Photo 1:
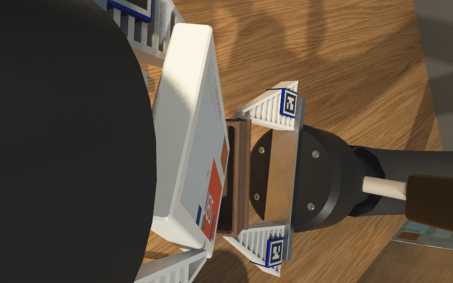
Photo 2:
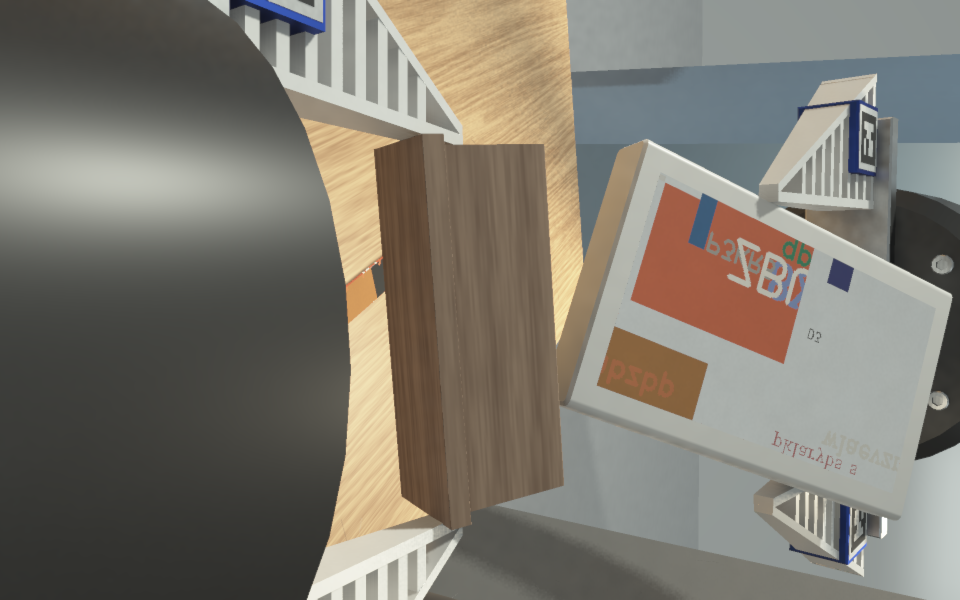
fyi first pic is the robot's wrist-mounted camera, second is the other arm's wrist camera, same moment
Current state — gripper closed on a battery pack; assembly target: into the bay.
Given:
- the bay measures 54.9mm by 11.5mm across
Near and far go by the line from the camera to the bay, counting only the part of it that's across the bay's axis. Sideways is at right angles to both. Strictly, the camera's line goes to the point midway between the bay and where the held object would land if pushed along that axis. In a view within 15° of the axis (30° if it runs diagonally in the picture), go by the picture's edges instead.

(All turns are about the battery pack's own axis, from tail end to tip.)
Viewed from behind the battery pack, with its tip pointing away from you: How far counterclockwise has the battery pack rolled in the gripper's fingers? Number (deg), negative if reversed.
-5.1
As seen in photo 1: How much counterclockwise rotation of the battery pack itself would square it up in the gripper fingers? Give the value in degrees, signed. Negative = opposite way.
5.1
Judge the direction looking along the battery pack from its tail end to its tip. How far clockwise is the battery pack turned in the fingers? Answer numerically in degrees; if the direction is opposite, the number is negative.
5.1
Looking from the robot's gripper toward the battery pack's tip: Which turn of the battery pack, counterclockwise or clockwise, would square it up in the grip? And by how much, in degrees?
5.1° counterclockwise
